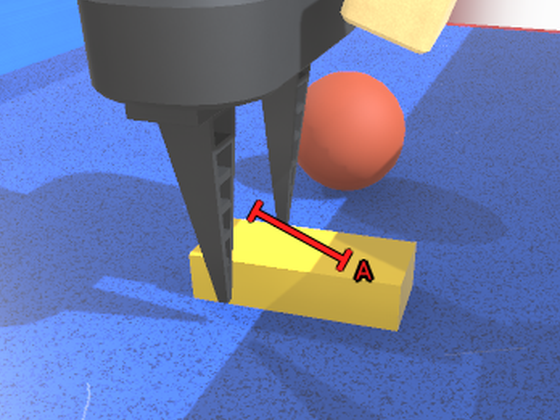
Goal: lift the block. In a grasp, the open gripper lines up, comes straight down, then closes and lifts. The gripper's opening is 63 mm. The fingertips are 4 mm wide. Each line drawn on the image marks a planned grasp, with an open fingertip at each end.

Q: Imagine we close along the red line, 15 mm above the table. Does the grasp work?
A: No.
